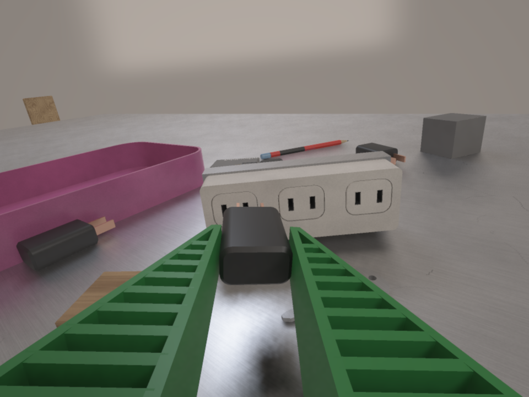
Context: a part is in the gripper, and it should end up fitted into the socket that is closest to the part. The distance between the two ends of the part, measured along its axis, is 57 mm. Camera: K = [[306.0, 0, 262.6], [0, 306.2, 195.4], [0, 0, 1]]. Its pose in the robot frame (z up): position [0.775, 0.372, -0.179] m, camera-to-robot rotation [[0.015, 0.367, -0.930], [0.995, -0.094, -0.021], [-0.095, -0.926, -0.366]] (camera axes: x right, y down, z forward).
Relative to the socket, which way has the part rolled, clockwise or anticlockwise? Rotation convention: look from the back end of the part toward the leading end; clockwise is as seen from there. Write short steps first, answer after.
Across its leading end, its midline runs from (236, 208) to (263, 208)
Matched to the socket, that would run from (236, 209) to (262, 206)
So it's rolled about 8° clockwise
=> Clockwise

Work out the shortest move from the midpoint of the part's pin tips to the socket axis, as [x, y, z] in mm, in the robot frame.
[0.0, -9.7, -6.5]

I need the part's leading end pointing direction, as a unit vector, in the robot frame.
[-1.00, -0.07, -0.02]

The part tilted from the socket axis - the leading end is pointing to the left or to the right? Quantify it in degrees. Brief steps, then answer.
Leading end at (249, 208)
50 mm back along its center line: (255, 257)
If it were straight, that would be at (246, 260)
The difference has a component of 8.4 px to the right
At about 2.6 px/mm, that's 8.4 / 2.6 = 3.2 mm
Its back end leans asin(3.2 / 50) = 4° that way, so its leading end points to the left
=> 4° left

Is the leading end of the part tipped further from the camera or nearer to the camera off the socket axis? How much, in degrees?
2° further

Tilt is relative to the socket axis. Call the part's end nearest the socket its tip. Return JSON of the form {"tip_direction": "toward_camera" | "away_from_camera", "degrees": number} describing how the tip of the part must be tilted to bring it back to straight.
{"tip_direction": "toward_camera", "degrees": 2}

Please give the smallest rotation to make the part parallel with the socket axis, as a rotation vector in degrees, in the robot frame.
[0, 1, -4]

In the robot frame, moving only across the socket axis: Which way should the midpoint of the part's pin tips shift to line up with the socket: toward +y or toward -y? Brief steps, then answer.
Move to the right ≈ -8.0 mm, along [0.00, 0.97, -0.23]
Move further from the camera ≈ 8.5 mm, along [0.00, -0.23, -0.97]
y: -8.0 × 0.97 + 8.5 × -0.23 = -9.7 mm
=> -y

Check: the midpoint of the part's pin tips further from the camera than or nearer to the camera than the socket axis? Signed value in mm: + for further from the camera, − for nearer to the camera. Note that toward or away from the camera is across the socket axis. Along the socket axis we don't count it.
-8.5

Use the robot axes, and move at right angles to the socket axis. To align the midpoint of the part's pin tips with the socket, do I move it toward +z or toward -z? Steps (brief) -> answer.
Move to the right ≈ -8.0 mm, along [0.00, 0.97, -0.23]
Move further from the camera ≈ 8.5 mm, along [0.00, -0.23, -0.97]
z: -8.0 × -0.23 + 8.5 × -0.97 = -6.4 mm
=> -z
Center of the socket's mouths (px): (235, 209)
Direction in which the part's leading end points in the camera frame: [-0.08, -0.34, 0.94]
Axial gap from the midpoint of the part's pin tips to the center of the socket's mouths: 14.4 mm
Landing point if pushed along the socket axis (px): (250, 198)
